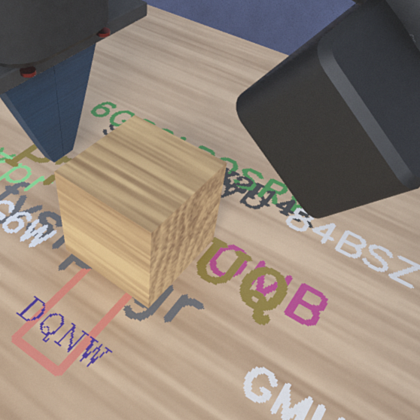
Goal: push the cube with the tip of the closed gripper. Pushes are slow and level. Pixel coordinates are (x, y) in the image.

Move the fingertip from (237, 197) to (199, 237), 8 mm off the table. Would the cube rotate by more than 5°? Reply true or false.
true
